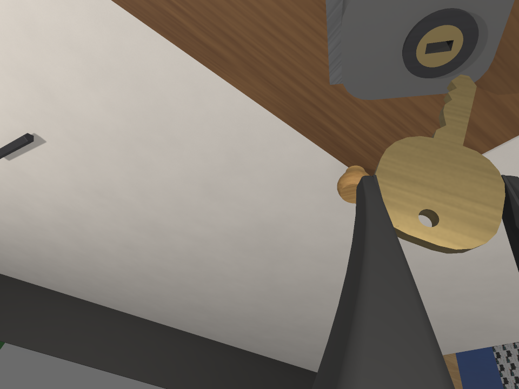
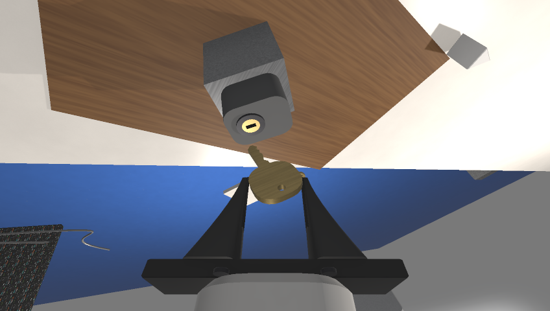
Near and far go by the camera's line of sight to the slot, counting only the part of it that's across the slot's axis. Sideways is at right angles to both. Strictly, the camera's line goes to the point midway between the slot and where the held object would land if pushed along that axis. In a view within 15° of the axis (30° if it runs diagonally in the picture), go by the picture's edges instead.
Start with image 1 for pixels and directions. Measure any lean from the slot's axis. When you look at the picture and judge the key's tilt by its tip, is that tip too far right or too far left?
The tip is too far right.
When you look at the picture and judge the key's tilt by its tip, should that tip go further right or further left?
The tip should go further left.
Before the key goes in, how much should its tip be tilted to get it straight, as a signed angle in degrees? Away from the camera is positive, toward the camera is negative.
+2.5°
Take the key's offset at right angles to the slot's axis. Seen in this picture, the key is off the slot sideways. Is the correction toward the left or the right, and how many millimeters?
Toward the left, 1.6 mm
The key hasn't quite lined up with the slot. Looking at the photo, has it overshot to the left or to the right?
It has overshot to the right.
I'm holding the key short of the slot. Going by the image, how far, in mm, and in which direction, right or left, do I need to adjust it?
1.6 mm, left
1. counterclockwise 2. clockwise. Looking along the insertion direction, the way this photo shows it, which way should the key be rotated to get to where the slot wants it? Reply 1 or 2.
1
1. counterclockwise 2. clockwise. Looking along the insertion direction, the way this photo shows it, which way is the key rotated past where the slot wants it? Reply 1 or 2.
2
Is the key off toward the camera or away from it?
away
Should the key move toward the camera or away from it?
toward
